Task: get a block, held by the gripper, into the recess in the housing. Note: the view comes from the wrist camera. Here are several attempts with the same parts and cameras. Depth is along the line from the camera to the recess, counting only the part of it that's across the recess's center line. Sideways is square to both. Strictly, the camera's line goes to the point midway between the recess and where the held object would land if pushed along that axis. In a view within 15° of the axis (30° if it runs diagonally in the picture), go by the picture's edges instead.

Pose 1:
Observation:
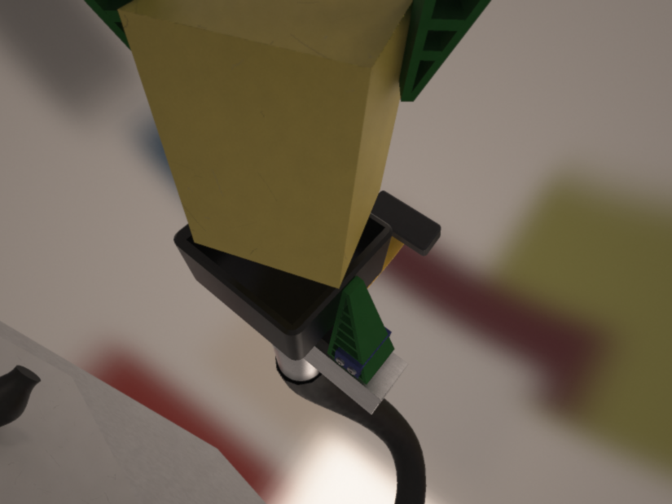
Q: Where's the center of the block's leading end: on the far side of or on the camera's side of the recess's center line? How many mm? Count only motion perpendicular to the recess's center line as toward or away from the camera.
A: Camera's side, 5.9 mm
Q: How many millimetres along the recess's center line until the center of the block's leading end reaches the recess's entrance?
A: 20.4 mm

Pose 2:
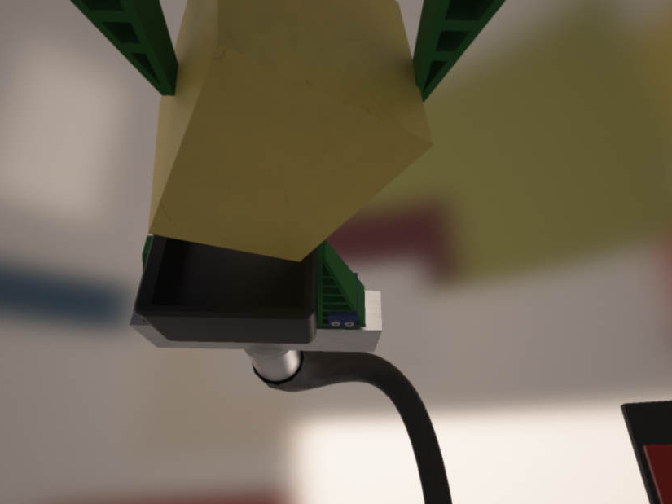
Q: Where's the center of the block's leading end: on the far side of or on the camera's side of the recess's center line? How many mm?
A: Far side, 6.4 mm
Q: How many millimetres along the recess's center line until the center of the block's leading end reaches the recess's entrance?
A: 28.7 mm

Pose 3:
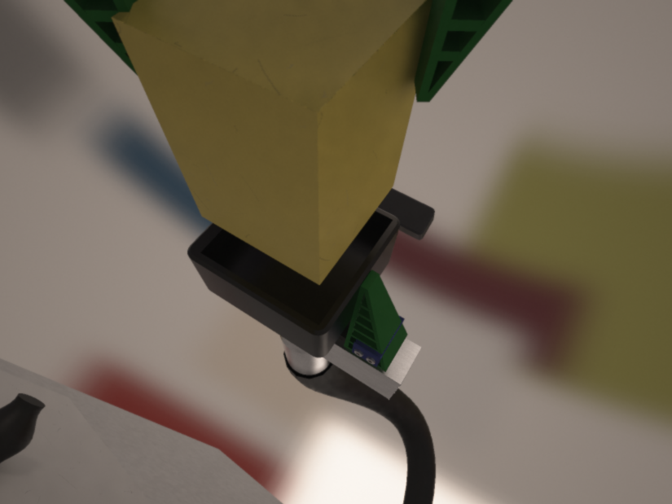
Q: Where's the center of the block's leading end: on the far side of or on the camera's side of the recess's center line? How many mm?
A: Far side, 1.8 mm
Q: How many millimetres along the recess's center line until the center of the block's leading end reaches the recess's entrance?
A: 22.7 mm
